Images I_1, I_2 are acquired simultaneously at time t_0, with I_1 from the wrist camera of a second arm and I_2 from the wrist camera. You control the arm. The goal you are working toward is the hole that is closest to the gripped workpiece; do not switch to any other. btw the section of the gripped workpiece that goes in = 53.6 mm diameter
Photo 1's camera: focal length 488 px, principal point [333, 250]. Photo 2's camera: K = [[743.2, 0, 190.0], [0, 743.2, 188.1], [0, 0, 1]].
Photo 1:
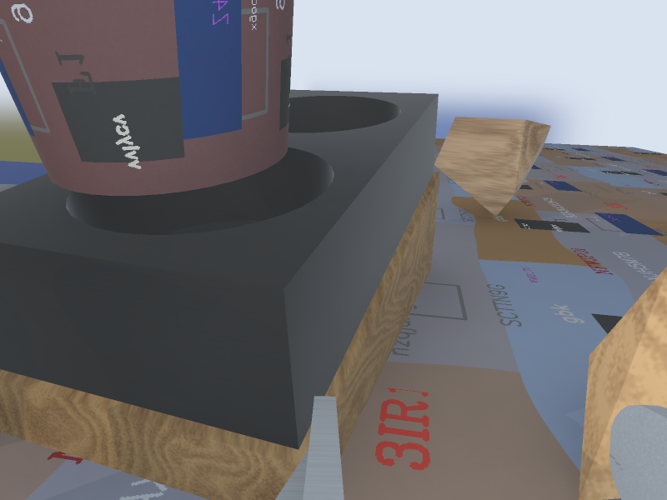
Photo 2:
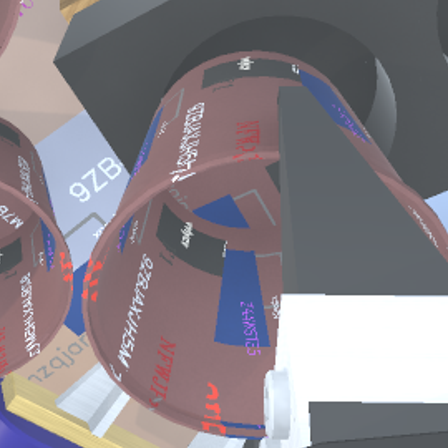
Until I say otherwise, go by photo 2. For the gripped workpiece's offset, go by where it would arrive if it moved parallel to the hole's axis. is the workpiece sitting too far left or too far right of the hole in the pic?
too far left
